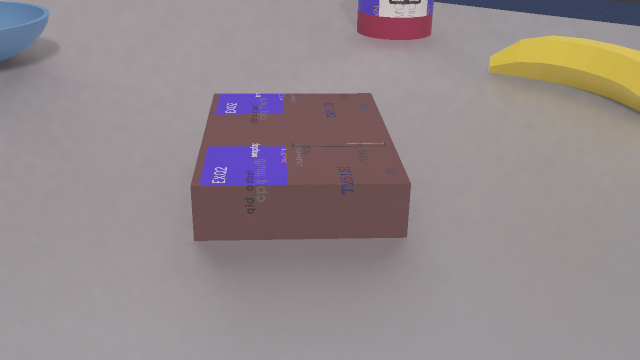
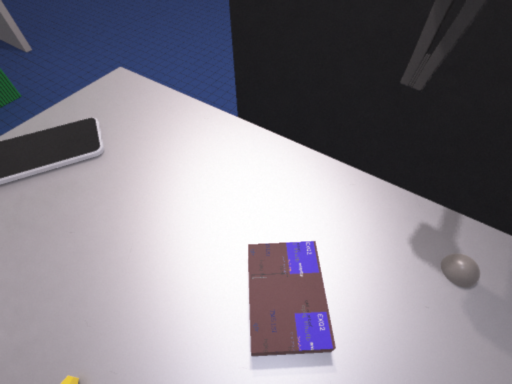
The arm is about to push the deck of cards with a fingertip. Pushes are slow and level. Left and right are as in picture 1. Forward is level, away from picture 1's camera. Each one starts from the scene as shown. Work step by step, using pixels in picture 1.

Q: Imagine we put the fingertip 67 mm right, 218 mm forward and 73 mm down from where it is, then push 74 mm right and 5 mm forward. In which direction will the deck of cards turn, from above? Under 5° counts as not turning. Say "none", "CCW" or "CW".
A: Center of mass: (296, 155)
Path: (108, 134) to (302, 133)
Looking along the push, its line passes 20 mm left of the center of mass.
Pushing on the left turns it clockwise.
Answer: CW

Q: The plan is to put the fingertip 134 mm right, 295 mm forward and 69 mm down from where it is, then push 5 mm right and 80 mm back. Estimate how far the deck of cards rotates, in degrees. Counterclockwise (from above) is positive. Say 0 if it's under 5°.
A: Center of mass: (296, 155)
Path: (290, 74) to (295, 131)
The line of the push goes through the center of mass.
That leaves almost no lever to turn it.
Answer: 0

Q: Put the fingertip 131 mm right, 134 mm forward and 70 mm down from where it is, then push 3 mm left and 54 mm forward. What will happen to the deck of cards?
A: Center of mass: (296, 155)
Path: (257, 234) to (260, 158)
Looking along the push, its line passes 13 mm left of the center of mass.
Pushing on the left turns it clockwise.
Answer: It slides, and turns clockwise by about 20° (seen from above).

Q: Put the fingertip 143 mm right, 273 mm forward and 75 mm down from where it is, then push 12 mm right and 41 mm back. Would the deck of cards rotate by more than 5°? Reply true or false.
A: Center of mass: (296, 155)
Path: (308, 99) to (336, 130)
Looking along the push, its line passes 22 mm left of the center of mass.
Pushing on the left turns it clockwise.
Answer: true

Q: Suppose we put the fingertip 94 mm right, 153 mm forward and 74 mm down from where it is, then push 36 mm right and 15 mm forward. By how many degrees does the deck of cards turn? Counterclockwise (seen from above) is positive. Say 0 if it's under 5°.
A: Center of mass: (296, 155)
Path: (137, 214) to (263, 195)
Looking along the push, its line passes 29 mm right of the center of mass.
Pushing on the right turns it counterclockwise.
Answer: 19
